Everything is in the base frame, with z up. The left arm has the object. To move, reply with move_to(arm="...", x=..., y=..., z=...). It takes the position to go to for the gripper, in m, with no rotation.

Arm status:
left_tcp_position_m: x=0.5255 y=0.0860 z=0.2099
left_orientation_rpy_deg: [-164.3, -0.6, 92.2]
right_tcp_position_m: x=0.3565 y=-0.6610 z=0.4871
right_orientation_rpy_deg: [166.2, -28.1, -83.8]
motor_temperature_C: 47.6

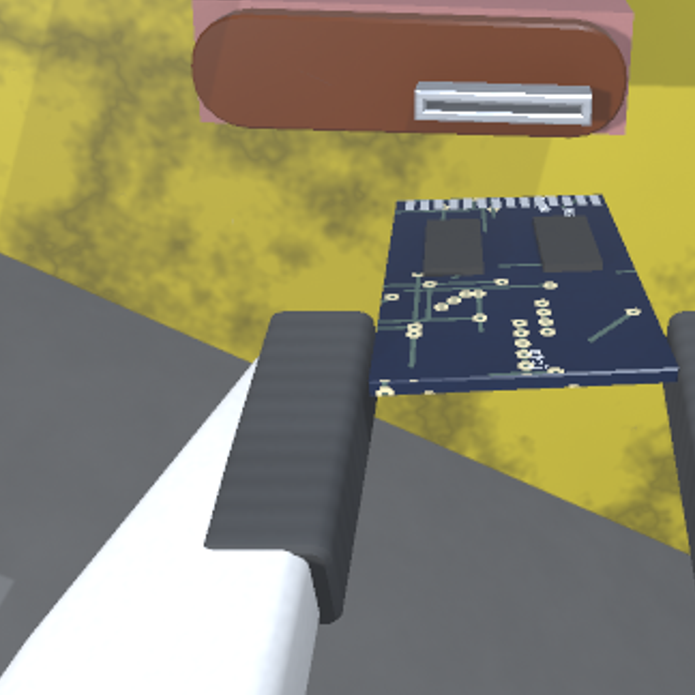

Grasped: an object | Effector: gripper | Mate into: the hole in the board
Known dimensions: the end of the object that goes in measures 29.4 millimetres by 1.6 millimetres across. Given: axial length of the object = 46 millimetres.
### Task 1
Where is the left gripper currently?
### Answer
x=0.5255 y=0.0860 z=0.2099

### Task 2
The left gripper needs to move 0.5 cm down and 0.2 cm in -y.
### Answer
move_to(arm="left", x=0.5255, y=0.0840, z=0.2049)
